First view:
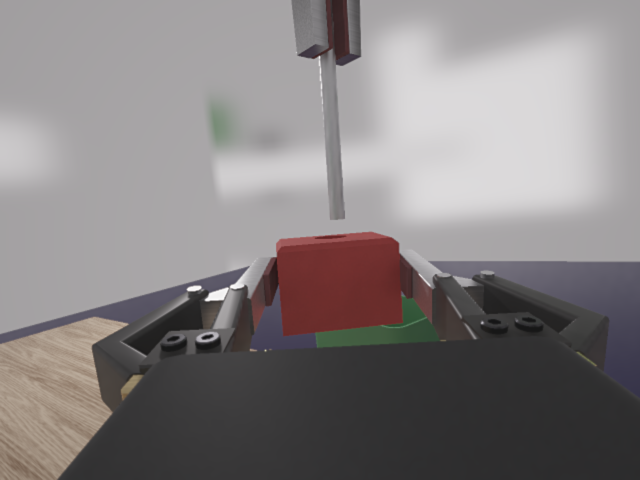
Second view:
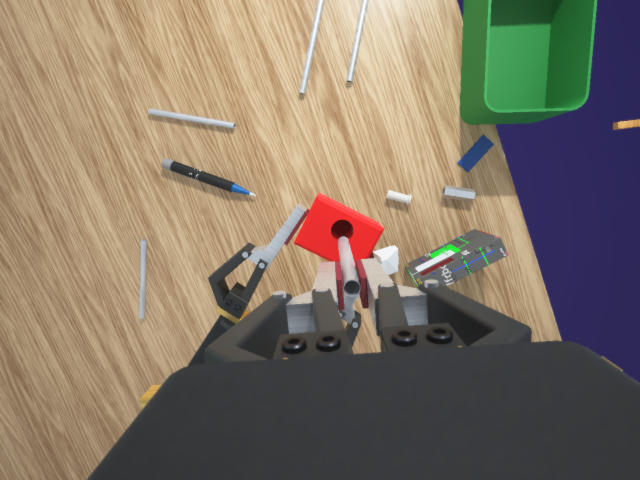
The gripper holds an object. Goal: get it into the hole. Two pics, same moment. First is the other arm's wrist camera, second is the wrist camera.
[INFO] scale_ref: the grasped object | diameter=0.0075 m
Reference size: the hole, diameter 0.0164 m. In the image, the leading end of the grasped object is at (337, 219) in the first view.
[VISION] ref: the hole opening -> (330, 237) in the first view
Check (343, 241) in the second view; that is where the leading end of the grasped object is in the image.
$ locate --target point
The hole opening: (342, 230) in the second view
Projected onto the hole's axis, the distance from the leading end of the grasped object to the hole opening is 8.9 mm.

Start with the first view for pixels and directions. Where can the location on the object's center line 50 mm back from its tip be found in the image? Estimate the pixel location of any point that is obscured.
(330, 113)

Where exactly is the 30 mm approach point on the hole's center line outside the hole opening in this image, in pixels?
(326, 176)

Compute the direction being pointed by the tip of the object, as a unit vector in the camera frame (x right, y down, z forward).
[0.07, 0.99, 0.11]

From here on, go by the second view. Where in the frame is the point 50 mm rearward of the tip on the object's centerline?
(346, 258)

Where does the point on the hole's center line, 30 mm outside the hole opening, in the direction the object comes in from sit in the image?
(343, 238)

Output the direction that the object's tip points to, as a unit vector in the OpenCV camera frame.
[0.03, -0.18, 0.98]

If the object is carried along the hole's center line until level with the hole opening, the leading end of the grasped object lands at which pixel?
(342, 239)

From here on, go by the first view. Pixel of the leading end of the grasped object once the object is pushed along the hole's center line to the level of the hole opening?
(338, 237)

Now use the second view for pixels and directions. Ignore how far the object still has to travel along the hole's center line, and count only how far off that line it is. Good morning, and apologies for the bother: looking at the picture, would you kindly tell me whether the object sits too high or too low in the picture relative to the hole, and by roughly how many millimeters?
Too low, by 6 mm

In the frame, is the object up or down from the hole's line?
It's down from the line in the frame.
